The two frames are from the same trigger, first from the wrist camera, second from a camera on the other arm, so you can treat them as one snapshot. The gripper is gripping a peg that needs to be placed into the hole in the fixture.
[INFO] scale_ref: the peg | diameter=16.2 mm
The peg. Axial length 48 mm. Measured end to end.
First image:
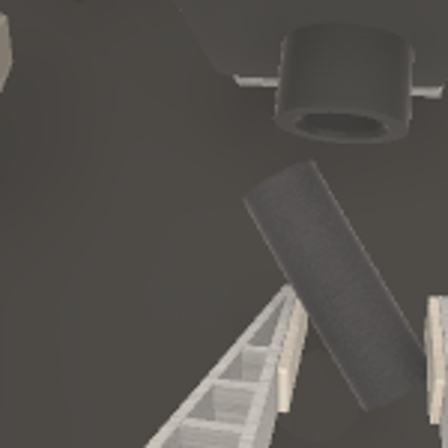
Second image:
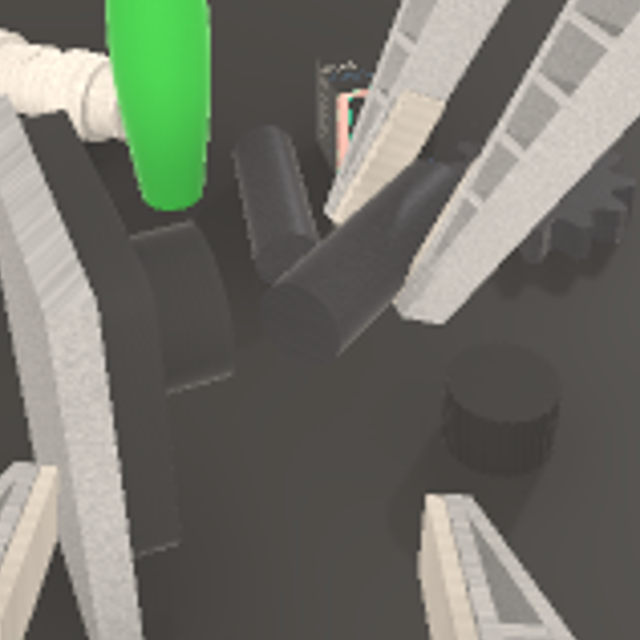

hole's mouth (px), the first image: (341, 126)
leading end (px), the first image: (278, 181)
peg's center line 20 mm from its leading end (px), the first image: (327, 267)
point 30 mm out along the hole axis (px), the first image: (329, 274)
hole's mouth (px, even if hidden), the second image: (208, 298)
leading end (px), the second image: (298, 325)
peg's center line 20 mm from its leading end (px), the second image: (360, 267)
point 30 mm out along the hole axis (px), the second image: (366, 256)
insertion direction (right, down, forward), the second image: [-0.94, 0.22, -0.25]
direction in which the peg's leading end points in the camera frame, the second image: [-0.59, 0.43, -0.68]
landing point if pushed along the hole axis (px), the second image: (231, 344)
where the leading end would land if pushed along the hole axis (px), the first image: (284, 123)

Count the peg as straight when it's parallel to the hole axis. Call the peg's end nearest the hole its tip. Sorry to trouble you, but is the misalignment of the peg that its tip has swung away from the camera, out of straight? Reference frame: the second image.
No

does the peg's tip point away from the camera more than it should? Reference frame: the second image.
no

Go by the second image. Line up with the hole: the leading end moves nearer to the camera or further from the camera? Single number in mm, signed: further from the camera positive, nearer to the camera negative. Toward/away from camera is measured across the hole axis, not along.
8.3

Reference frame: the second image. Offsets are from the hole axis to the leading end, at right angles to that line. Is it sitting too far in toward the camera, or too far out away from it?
Too far in toward the camera

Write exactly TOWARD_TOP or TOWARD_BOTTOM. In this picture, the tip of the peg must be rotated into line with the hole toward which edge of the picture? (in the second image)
TOWARD_TOP

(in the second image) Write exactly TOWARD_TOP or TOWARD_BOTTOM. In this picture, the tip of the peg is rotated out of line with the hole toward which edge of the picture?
TOWARD_BOTTOM
